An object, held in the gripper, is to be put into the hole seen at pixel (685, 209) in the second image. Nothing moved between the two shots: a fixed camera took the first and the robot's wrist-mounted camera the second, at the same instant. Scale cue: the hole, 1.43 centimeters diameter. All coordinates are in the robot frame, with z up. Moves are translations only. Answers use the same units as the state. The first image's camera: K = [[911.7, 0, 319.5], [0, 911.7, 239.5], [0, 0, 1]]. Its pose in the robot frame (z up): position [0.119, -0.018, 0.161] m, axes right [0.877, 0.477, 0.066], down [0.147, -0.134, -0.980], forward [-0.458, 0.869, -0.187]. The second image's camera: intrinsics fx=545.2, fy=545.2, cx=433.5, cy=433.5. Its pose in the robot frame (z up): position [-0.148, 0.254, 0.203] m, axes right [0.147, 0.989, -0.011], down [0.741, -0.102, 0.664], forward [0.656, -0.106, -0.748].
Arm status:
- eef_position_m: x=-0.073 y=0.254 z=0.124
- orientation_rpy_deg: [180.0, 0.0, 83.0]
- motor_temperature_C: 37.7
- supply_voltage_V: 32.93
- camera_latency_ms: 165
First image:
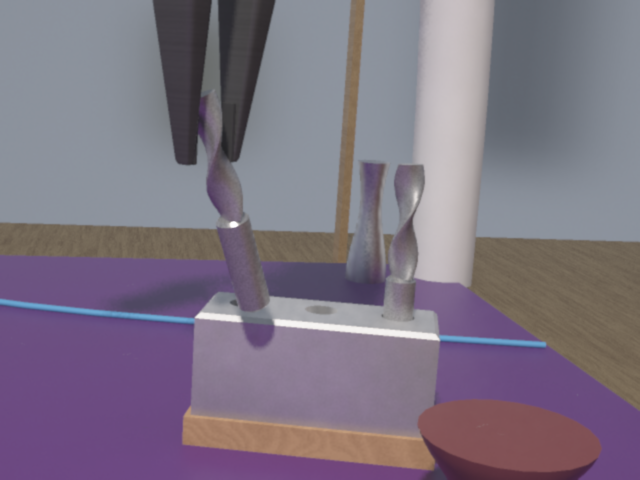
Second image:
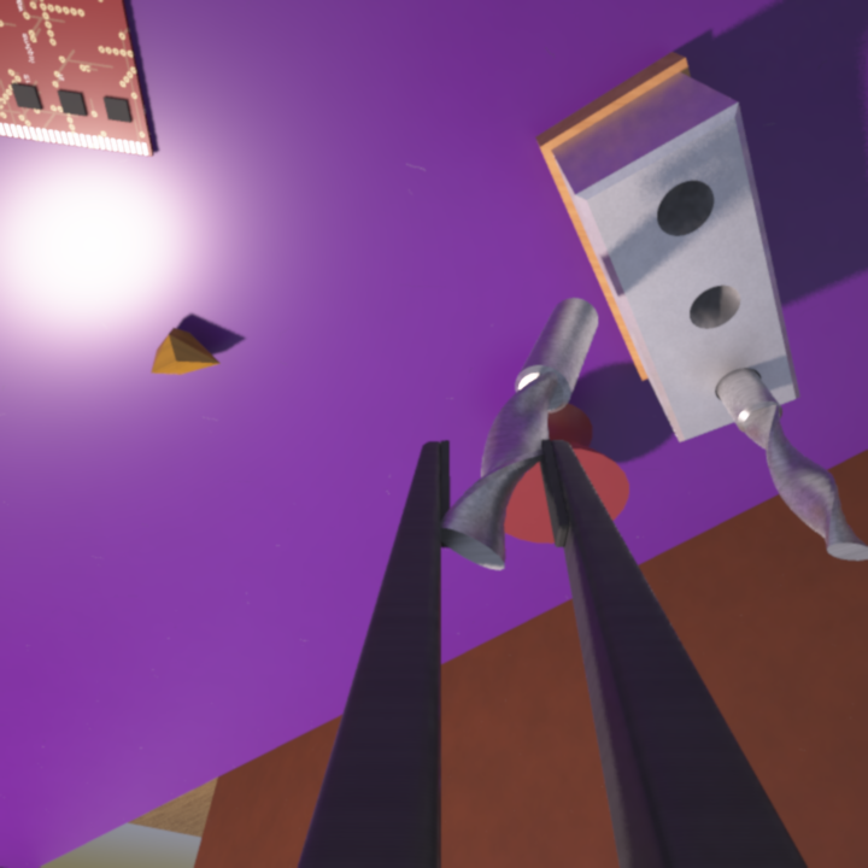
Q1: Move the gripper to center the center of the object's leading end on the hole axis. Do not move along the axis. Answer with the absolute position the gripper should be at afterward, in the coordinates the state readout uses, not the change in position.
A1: x=-0.096 y=0.283 z=0.124
